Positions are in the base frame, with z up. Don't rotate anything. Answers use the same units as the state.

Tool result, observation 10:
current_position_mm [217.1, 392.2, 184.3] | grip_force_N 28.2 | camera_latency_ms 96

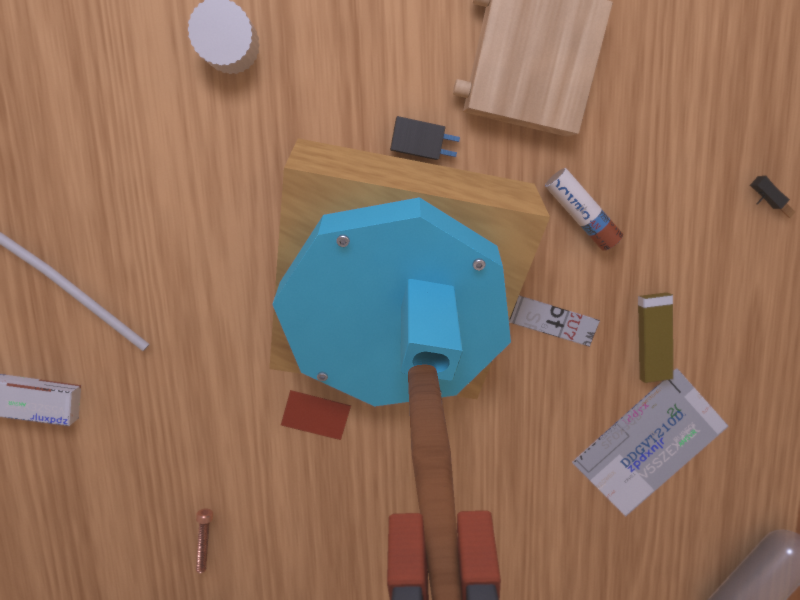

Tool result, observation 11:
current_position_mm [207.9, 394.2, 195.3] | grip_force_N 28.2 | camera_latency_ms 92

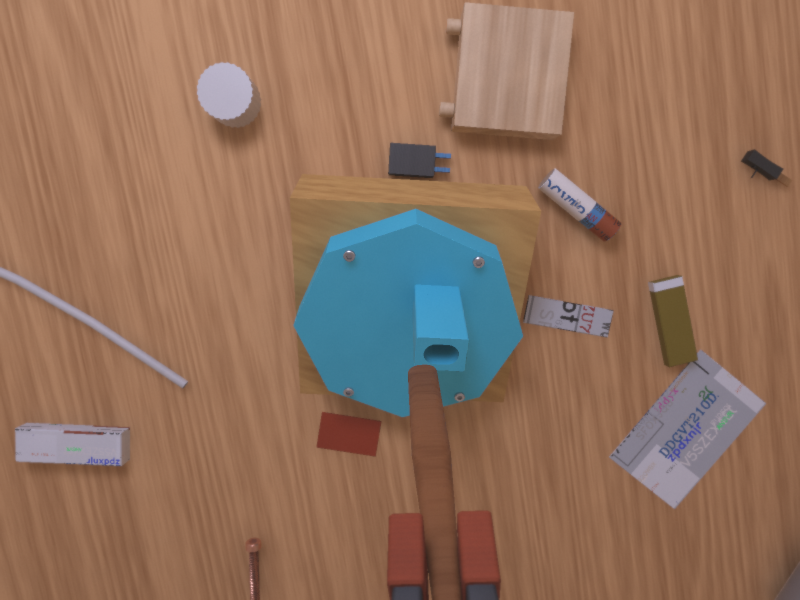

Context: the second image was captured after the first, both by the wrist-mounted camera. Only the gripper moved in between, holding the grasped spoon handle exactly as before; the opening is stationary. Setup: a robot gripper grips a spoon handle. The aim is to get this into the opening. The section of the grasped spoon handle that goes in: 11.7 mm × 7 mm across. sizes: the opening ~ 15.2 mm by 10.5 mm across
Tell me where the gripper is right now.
[207.9, 394.2, 195.3]
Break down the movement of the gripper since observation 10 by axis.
[-9.2, 2.0, 11.0]
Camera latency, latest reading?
92 ms
